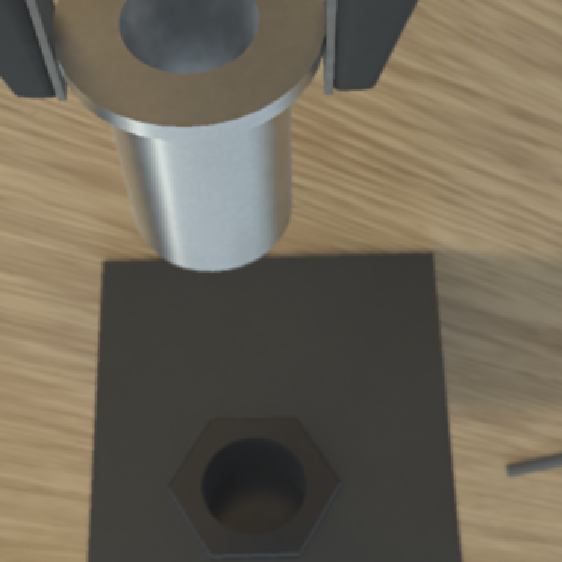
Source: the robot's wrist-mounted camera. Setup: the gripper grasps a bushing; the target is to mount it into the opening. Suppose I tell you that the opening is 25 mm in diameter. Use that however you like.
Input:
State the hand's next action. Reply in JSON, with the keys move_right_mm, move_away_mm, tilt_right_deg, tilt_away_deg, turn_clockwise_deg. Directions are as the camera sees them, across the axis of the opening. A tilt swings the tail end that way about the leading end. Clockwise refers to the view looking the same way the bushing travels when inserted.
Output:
{"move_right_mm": 1.2, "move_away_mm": -9.4, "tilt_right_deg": 0, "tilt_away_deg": 0, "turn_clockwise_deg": 0}
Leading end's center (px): [213, 204]
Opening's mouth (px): [254, 484]
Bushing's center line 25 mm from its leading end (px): [193, 55]
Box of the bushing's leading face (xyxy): [134, 142, 291, 270]
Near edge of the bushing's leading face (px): [221, 270]
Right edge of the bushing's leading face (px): [291, 196]
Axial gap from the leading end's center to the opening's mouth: 80.6 mm
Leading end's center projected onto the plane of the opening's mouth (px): [244, 449]
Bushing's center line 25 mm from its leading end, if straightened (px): [193, 56]
